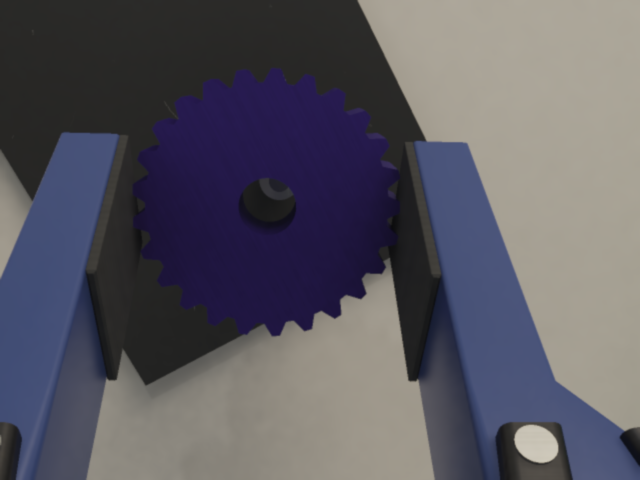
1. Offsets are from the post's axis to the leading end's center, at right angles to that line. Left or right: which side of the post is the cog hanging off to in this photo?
left

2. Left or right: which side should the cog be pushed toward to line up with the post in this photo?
right

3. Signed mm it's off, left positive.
1.8 mm

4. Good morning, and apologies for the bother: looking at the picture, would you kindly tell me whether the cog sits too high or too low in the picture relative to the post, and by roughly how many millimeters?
Too low, by 2.5 mm

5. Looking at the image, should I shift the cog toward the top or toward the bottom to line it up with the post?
Shift it toward the top of the image.

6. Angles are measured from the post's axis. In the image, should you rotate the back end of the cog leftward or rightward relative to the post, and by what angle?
Rightward, 2°

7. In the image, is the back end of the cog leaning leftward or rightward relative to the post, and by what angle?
Leftward, 2°
